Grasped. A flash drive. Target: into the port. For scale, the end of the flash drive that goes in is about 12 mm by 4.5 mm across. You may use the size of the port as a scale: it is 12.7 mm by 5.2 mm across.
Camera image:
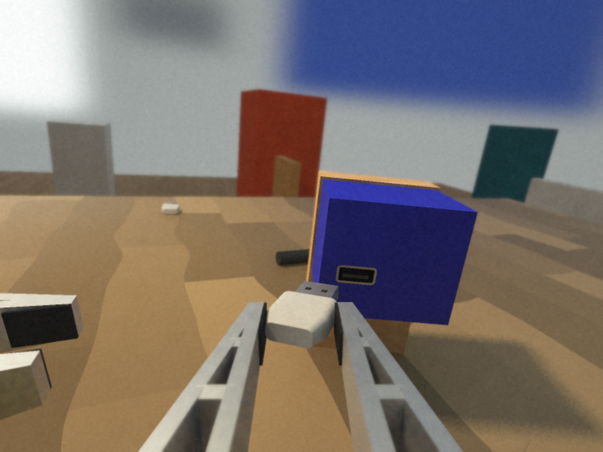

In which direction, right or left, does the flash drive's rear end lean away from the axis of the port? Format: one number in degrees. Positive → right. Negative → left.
-18
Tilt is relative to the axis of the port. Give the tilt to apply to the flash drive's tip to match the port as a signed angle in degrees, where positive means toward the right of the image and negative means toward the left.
-18°
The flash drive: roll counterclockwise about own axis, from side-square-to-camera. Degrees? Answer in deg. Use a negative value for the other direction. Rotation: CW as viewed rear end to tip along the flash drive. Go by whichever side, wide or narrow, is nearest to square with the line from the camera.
31
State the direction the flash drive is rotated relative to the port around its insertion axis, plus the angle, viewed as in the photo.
counterclockwise, 6°
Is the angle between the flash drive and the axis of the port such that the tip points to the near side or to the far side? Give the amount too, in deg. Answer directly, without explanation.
9° to the far side
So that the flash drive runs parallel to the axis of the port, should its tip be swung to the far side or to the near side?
Near side
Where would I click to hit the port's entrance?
(356, 275)
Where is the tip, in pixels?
(321, 289)
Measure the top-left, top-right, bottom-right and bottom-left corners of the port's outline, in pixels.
(339, 267), (374, 270), (372, 283), (337, 280)
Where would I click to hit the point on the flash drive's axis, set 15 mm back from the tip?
(306, 309)
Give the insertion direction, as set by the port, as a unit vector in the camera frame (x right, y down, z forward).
[0.00, -0.30, 0.95]
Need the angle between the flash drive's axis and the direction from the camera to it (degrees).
29
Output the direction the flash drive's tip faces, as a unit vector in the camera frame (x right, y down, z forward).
[0.34, -0.22, 0.92]
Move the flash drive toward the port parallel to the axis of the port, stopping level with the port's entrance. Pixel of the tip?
(319, 275)
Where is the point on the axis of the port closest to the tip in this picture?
(360, 288)
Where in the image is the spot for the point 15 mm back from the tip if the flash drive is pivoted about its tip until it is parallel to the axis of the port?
(324, 313)
